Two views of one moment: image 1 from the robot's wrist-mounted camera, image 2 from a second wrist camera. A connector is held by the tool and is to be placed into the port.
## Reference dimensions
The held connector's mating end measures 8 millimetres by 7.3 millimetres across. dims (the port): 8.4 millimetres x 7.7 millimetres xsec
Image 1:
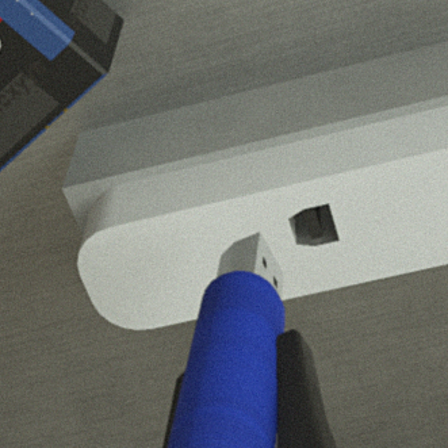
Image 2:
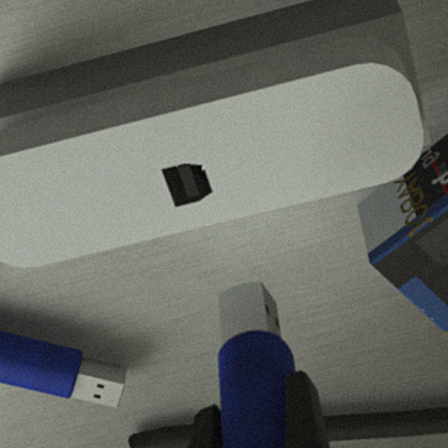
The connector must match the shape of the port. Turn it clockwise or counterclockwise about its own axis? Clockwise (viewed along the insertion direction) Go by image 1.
Clockwise

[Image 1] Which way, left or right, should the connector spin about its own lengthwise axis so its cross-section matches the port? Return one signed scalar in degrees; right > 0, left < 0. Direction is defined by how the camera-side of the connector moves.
11.6

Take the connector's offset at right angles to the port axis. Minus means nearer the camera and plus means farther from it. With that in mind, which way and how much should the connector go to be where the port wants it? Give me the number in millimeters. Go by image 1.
+10.3 mm

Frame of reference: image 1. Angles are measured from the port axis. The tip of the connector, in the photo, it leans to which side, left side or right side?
right

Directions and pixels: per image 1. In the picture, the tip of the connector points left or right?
right

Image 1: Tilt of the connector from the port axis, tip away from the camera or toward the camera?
Away

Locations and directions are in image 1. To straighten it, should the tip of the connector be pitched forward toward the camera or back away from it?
The tip should be pitched forward toward the camera.
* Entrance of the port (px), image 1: [313, 227]
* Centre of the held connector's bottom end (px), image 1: [250, 260]
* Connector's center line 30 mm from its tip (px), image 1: [230, 392]
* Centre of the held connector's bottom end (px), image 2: [249, 299]
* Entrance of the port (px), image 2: [188, 183]
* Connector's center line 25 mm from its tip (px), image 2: [263, 427]
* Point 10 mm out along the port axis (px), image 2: [183, 212]
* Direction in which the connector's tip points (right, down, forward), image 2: [-0.09, -0.54, 0.84]
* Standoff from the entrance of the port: 21.4 mm
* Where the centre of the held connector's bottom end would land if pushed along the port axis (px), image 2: [249, 227]
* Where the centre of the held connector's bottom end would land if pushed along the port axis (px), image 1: [249, 181]
